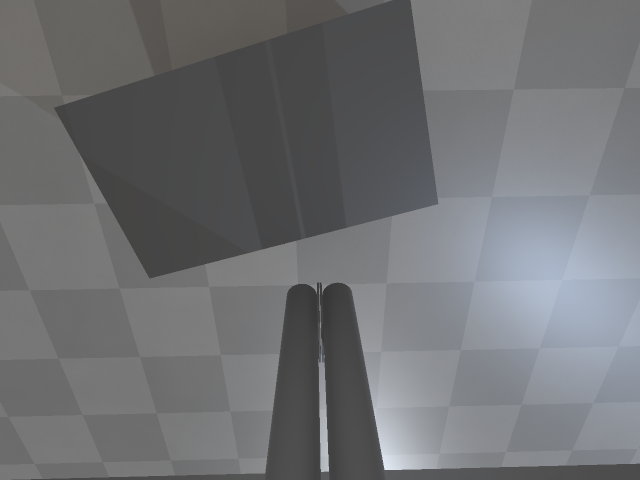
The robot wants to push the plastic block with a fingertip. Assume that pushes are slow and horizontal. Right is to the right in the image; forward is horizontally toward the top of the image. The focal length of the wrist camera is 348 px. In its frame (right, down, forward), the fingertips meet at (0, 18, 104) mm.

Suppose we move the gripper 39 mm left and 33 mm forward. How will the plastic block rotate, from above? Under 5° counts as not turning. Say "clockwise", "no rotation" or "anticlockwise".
clockwise

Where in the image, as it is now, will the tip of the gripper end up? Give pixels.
(168, 193)
